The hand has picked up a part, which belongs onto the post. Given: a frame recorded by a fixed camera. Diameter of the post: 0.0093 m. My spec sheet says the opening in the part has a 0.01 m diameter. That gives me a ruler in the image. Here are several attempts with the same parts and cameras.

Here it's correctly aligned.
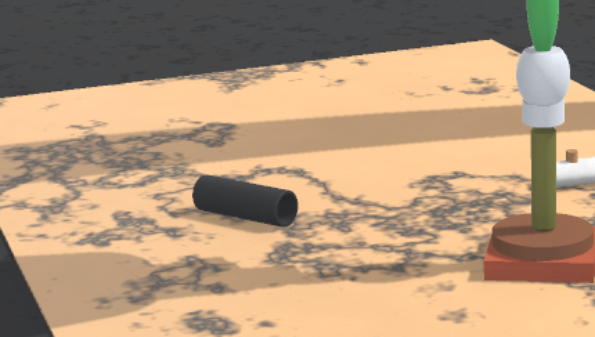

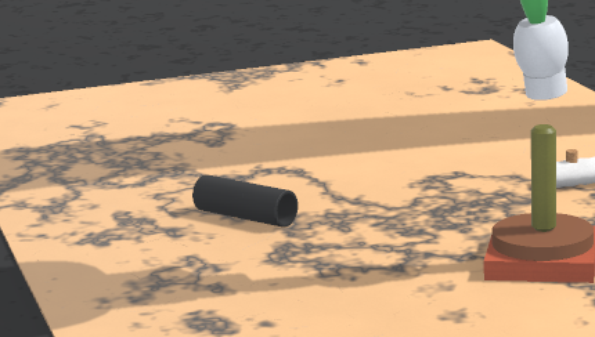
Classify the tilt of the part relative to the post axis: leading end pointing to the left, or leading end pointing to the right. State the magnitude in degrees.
right, 7 deg
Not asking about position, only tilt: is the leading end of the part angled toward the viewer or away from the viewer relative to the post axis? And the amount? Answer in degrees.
away, 5 deg
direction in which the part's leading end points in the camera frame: [0.14, 0.88, 0.46]
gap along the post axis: 1.28 cm
